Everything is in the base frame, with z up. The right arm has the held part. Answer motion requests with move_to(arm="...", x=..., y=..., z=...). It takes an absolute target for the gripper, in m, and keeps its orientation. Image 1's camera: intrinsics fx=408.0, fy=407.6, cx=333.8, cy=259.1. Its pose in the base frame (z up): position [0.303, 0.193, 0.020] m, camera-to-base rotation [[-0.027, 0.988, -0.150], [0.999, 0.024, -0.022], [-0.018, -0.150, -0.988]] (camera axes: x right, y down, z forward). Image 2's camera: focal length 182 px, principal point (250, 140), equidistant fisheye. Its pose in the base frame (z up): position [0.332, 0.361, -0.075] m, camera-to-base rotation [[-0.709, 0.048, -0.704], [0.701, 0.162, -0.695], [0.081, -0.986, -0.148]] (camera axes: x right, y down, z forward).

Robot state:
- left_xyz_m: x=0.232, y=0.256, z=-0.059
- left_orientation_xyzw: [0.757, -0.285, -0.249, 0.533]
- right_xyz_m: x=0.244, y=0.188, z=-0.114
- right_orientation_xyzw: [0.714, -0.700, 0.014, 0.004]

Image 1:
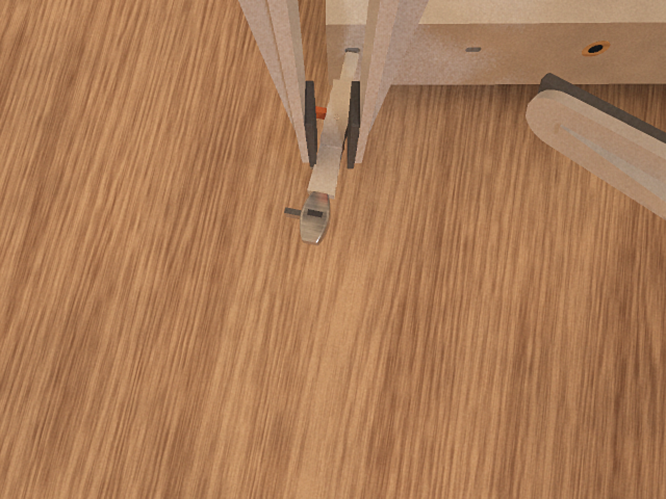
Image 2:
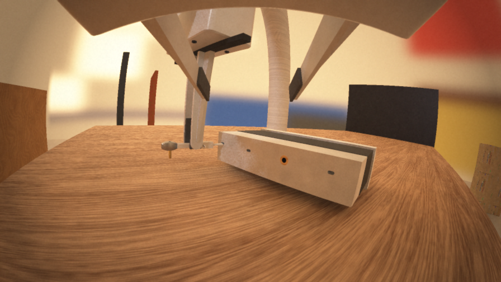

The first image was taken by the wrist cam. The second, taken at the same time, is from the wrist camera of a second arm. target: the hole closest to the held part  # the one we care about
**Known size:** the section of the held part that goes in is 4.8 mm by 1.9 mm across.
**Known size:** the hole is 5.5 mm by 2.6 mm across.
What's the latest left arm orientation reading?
[0.757, -0.285, -0.249, 0.533]
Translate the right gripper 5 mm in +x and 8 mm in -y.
move_to(arm="right", x=0.249, y=0.180, z=-0.114)
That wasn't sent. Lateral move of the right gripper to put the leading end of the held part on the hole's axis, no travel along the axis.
move_to(arm="right", x=0.244, y=0.188, z=-0.113)
